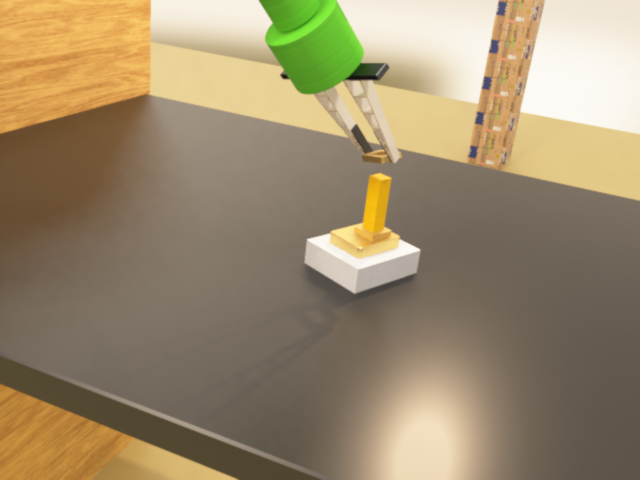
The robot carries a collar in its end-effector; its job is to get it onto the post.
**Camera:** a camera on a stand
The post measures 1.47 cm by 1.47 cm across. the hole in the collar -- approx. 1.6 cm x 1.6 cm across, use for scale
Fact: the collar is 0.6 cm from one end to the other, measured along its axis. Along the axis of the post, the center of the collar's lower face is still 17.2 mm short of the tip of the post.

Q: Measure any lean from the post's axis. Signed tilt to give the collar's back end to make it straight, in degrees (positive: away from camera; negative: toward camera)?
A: -5°

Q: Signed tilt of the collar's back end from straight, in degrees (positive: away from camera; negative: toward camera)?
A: +5°

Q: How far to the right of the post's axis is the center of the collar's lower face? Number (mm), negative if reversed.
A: -1

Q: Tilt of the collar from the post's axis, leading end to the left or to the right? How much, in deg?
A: 11 degrees right

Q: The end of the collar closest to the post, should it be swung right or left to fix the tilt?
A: It should be swung left.

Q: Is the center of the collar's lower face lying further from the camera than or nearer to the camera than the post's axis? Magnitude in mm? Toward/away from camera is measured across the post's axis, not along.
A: Hard to tell from this view: somewhere between 10 mm nearer and 3 mm further. A closer look or another angle would help.
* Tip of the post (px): (380, 176)
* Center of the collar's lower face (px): (381, 159)
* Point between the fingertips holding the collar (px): (383, 158)
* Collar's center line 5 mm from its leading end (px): (381, 154)
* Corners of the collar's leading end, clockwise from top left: (361, 161), (381, 155), (402, 158), (382, 163)
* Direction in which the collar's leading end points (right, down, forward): [0.08, 0.95, 0.30]
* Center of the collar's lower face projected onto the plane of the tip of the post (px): (379, 177)
